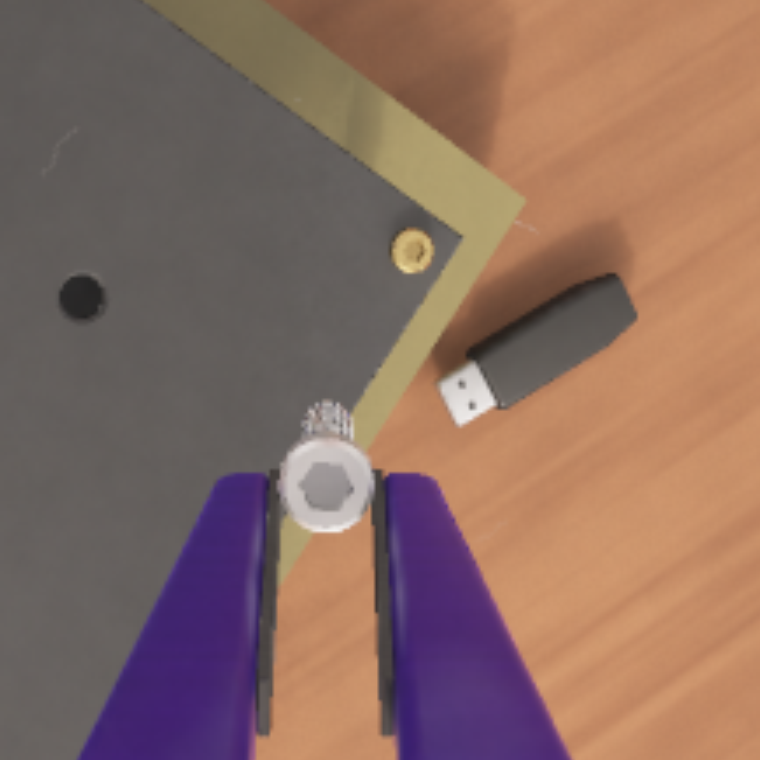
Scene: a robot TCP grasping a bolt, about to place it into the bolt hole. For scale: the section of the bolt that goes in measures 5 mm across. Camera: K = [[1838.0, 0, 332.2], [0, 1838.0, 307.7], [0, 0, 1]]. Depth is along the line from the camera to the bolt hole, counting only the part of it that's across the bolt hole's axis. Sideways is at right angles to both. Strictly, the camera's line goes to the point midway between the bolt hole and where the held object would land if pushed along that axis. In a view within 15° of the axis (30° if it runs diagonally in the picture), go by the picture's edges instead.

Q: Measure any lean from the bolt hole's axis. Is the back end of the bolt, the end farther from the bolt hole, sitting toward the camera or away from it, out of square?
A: Toward the camera

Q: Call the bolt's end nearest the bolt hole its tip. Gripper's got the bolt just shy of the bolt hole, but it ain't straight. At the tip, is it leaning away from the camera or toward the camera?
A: Away

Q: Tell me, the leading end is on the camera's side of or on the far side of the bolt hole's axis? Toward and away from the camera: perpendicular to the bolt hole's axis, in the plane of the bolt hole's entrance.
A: Far side

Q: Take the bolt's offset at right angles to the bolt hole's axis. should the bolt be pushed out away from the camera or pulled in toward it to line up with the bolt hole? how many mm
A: pulled in toward the camera, 18 mm

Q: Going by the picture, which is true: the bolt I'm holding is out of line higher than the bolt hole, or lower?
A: lower

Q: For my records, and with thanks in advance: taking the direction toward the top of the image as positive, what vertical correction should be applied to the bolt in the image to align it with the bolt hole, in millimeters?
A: +1 mm

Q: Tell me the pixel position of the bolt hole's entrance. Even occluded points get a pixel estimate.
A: (82, 297)

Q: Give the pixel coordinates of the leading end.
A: (327, 425)

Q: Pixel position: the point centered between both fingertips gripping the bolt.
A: (326, 493)

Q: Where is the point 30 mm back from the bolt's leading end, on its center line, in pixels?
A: (326, 476)

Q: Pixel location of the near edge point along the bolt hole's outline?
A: (62, 287)

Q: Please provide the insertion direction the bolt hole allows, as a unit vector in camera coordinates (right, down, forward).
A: [-0.33, -0.10, 0.94]

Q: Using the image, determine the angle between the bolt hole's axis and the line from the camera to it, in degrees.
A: 13 degrees

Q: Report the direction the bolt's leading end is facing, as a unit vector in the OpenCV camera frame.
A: [0.00, -0.08, 1.00]

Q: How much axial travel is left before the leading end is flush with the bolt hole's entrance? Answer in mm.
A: Hard to tell when looking along the axis: roughly 28 to 51 mm. A side view would settle it.

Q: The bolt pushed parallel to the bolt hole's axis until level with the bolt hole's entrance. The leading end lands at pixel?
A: (210, 367)
